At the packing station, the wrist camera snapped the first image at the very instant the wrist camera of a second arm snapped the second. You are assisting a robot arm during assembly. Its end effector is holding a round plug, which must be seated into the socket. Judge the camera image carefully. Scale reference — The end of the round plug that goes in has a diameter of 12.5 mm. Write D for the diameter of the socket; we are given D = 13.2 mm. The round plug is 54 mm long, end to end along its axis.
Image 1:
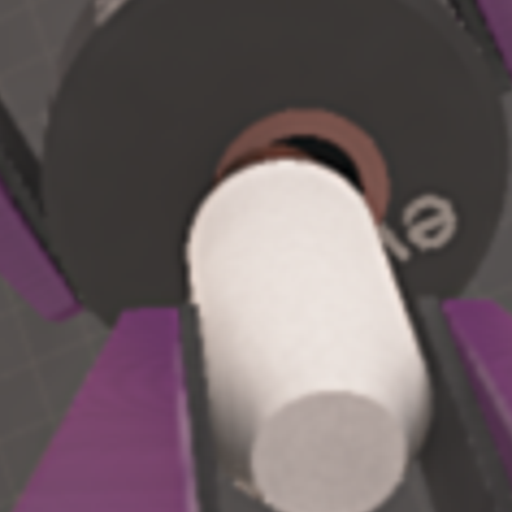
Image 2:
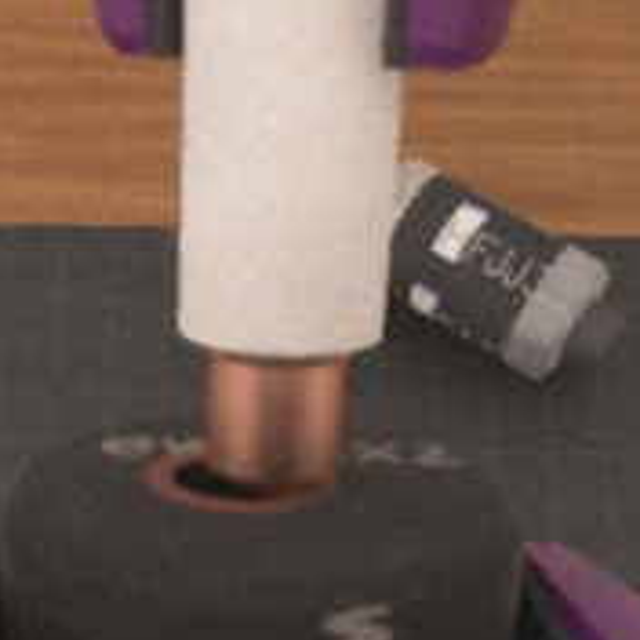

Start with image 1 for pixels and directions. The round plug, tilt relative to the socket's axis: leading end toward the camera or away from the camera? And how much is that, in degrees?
0.0 degrees

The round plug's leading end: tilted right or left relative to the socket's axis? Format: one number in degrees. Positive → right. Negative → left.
0.0
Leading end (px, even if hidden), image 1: (270, 196)
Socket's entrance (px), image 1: (300, 194)
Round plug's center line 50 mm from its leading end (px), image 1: (323, 434)
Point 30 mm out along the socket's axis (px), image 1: (333, 320)
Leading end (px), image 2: (271, 480)
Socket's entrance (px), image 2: (240, 478)
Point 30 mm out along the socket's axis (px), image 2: (255, 141)
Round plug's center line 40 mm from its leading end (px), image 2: (297, 9)
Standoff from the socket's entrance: 0.3 mm
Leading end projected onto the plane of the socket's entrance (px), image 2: (271, 483)
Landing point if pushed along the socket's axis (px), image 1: (270, 195)

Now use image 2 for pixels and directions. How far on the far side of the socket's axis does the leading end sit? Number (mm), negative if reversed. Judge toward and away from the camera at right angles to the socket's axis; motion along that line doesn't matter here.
-1.2
